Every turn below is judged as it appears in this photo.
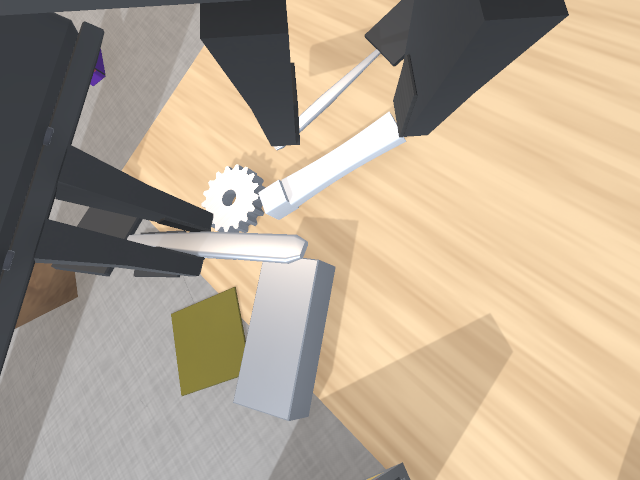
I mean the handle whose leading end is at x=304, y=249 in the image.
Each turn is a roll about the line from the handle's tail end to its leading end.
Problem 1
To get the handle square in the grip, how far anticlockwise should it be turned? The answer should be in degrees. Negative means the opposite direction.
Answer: 17
